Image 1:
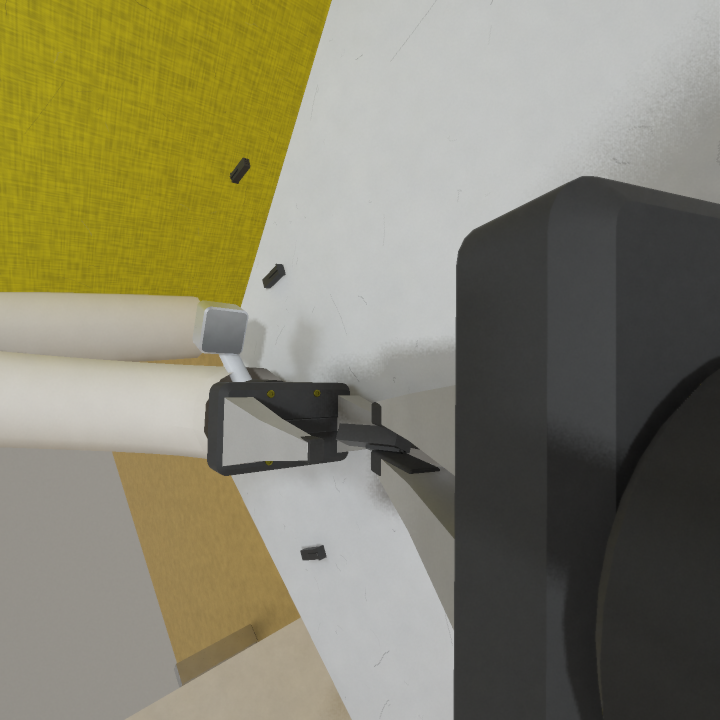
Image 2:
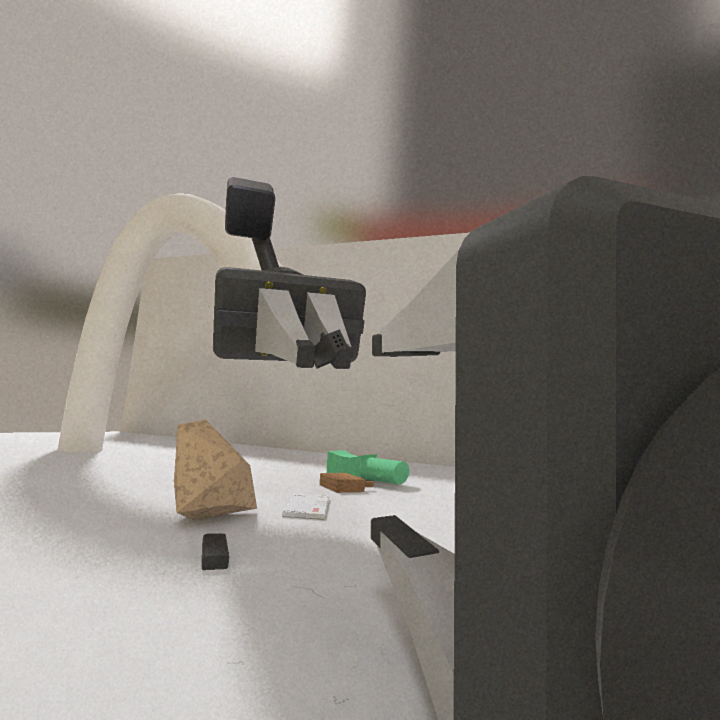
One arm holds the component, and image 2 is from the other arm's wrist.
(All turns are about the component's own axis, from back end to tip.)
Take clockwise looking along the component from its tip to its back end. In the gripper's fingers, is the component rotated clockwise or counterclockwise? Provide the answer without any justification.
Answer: Counterclockwise

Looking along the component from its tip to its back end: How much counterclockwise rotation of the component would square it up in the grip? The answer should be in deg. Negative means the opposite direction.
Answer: -24.6

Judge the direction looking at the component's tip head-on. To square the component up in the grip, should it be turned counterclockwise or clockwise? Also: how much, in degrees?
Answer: 24.6° clockwise

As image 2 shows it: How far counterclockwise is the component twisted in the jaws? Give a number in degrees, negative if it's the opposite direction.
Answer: +24.6
